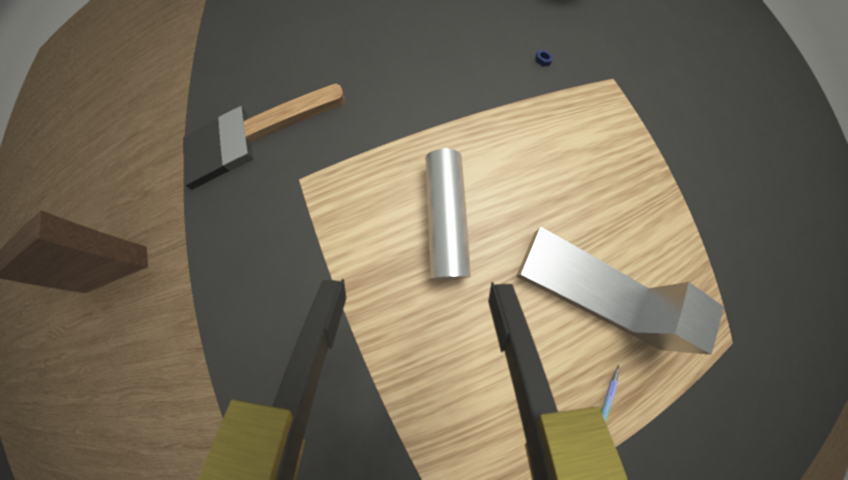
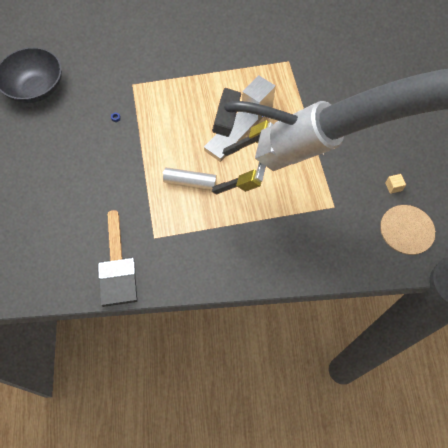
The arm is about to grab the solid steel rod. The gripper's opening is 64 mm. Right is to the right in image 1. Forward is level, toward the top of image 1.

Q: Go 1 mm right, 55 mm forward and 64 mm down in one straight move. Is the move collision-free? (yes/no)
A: yes
